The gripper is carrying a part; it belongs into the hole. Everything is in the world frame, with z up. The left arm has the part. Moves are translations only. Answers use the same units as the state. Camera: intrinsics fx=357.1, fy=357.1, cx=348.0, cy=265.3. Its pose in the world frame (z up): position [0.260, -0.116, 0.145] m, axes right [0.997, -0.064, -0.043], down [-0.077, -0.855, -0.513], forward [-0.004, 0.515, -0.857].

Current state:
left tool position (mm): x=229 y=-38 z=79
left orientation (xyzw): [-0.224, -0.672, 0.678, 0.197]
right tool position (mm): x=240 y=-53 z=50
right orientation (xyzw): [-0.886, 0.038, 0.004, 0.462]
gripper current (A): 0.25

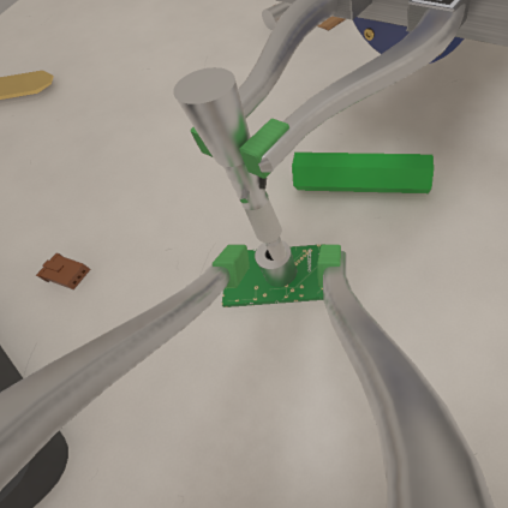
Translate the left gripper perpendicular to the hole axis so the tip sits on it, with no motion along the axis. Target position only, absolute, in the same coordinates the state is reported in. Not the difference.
x=225 y=-32 z=79

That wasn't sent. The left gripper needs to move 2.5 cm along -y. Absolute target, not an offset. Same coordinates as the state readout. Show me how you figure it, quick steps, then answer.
Now at x=229 y=-38 z=79
Move by x=0 y=-25 z=0
x: 229 + 0 = 229
y: -38 - 25 = -63
z: 79 + 0 = 79
Answer: x=229 y=-63 z=79
